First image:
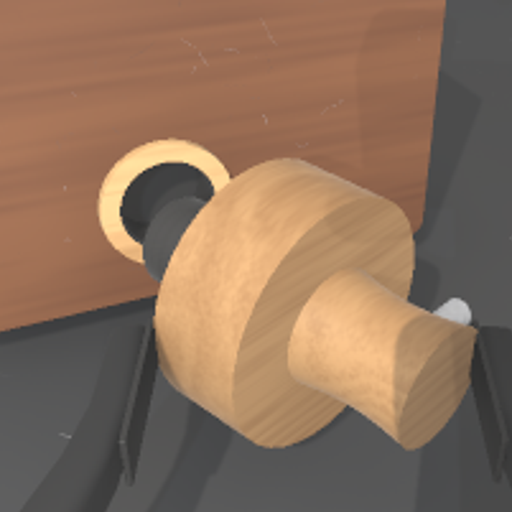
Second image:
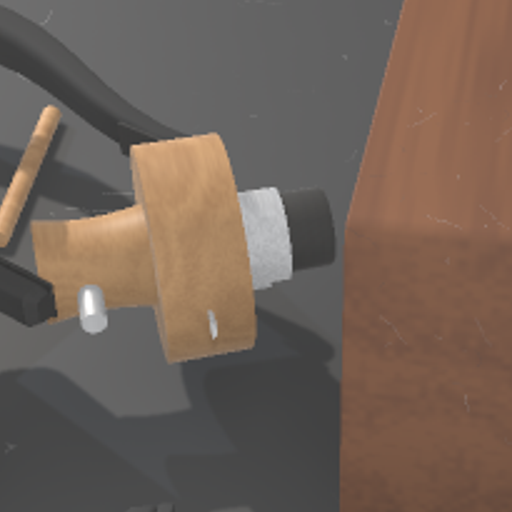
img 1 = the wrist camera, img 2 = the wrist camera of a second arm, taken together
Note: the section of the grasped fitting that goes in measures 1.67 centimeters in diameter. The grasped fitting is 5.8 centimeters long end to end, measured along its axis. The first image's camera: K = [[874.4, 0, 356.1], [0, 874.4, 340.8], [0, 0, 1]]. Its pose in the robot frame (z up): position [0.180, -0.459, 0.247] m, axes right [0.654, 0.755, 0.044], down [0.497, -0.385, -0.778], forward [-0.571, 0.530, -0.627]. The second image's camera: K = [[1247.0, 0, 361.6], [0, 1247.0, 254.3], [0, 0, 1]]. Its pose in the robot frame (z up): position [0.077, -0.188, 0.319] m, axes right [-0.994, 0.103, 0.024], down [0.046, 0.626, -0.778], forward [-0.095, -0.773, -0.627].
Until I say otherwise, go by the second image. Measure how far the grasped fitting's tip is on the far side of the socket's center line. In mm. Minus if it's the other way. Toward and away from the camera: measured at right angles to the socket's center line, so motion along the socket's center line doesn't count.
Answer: 1.8
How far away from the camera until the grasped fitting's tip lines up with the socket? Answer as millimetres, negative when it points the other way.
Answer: -1.8
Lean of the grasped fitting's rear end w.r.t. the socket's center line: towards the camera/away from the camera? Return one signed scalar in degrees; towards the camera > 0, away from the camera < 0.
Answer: 19
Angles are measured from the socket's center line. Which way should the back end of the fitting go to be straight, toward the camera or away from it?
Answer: Away from the camera, by 19°.
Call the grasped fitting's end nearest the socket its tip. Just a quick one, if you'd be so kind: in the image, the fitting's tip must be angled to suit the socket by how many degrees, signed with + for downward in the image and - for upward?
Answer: +15°
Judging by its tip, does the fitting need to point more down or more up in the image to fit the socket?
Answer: down
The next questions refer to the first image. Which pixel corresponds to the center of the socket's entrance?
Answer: (169, 206)
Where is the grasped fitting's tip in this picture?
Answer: (176, 239)
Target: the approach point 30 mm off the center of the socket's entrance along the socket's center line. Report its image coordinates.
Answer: (223, 291)
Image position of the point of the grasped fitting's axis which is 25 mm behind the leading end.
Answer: (277, 296)
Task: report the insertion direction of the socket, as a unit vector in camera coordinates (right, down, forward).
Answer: [-0.45, -0.58, 0.68]
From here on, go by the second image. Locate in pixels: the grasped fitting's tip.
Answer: (326, 225)
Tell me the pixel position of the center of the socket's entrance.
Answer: (377, 235)
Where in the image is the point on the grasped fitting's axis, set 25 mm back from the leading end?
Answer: (207, 245)
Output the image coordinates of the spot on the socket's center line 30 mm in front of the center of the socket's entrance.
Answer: (234, 220)
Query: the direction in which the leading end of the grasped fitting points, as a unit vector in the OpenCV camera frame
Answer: [0.96, -0.17, 0.21]
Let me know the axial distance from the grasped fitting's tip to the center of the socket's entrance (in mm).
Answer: 11.0
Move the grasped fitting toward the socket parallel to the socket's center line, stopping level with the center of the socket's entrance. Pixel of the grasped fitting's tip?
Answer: (378, 231)
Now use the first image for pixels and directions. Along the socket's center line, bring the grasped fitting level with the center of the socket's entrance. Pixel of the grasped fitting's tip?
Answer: (159, 210)
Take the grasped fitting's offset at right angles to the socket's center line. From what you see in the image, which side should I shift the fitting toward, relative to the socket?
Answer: The right
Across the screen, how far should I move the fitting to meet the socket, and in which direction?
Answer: 2.0 mm to the right
